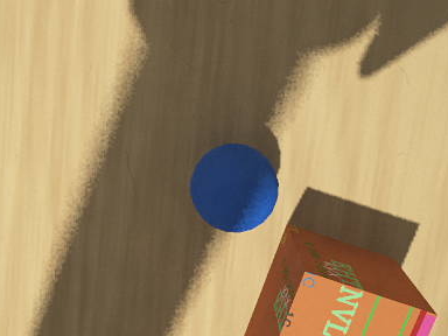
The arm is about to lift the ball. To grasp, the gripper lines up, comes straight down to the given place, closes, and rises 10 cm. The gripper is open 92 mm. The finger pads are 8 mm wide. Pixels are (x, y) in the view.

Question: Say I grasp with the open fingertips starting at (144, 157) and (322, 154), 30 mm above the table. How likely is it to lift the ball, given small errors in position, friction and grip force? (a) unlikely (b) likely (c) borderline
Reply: c
